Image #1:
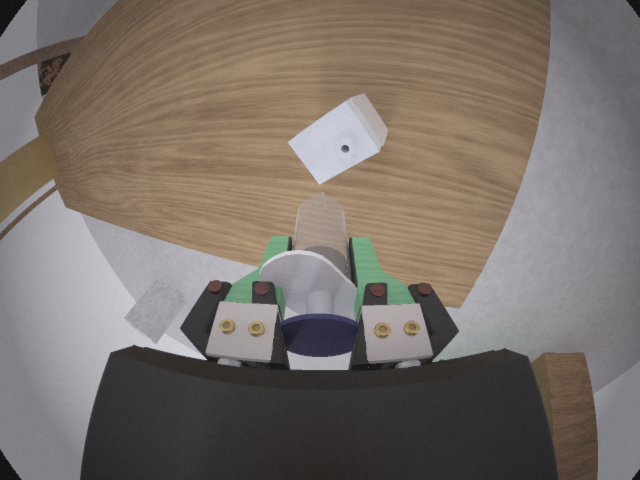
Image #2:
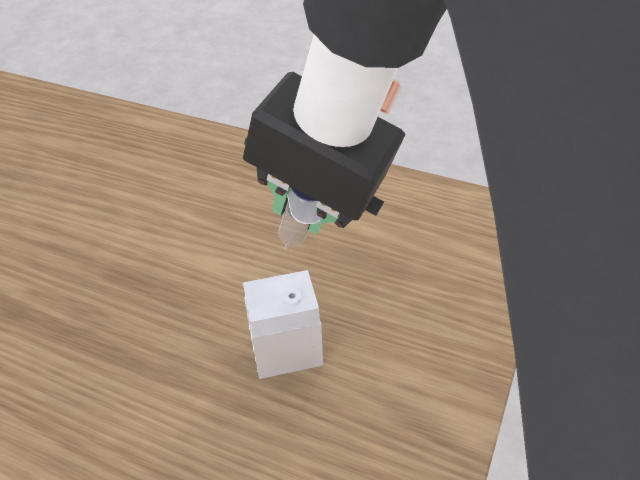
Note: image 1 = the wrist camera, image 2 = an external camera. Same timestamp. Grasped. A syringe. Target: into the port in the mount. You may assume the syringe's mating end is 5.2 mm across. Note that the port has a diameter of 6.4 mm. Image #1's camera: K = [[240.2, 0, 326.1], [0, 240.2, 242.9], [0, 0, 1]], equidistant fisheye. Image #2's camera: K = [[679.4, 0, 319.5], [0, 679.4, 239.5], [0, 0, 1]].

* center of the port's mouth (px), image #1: [345, 148]
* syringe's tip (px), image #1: [321, 194]
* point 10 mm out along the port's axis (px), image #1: [342, 152]
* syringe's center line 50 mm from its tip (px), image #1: [320, 264]
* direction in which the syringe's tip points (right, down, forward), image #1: [-0.01, -0.67, 0.75]
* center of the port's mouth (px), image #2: [292, 295]
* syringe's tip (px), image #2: [287, 248]
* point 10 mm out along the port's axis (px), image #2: [291, 288]
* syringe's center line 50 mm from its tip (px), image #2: [300, 211]
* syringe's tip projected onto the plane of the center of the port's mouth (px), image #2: [292, 301]
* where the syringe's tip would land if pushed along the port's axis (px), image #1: [348, 156]

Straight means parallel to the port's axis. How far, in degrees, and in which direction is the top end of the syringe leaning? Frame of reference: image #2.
14° to the right

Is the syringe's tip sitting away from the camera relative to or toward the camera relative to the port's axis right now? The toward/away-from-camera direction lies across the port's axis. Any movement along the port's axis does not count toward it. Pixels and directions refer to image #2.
toward

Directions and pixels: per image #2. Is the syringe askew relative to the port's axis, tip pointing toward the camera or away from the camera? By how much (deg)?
away, 11°

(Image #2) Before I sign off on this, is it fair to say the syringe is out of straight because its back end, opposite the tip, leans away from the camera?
No

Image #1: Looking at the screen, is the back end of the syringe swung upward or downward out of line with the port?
downward

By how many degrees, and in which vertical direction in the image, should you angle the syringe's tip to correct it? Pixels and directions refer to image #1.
2° down

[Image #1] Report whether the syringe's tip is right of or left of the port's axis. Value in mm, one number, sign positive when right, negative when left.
2.5

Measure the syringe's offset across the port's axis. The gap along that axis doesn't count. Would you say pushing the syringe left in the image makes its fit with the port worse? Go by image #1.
No
